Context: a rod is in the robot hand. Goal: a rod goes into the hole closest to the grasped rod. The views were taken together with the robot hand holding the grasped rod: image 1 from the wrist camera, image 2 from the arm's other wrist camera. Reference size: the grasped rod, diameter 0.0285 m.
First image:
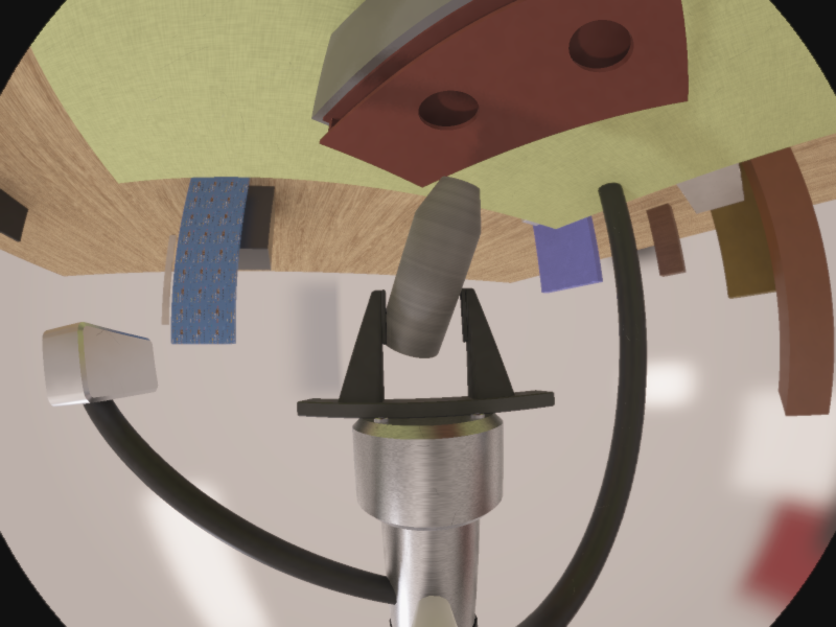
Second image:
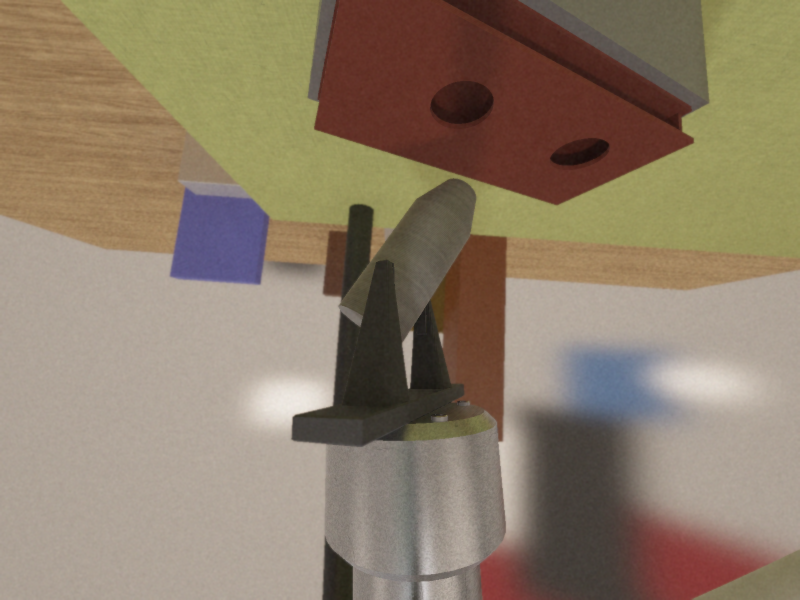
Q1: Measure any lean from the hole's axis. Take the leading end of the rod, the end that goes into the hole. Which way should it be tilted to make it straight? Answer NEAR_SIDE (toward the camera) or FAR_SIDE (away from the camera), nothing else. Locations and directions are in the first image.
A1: FAR_SIDE
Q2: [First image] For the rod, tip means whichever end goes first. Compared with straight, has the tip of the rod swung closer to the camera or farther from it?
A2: closer
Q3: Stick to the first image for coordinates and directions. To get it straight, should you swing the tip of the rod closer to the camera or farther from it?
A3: farther
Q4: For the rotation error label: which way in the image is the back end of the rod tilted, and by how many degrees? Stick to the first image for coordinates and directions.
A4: Left, 24°
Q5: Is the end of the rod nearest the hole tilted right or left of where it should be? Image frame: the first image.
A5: right
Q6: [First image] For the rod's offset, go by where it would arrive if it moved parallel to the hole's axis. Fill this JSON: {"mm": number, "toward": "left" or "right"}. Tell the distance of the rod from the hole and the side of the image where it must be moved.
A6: {"mm": 0.9, "toward": "left"}
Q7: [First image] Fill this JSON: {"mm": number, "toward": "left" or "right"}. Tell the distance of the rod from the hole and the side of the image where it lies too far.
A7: {"mm": 0.9, "toward": "right"}
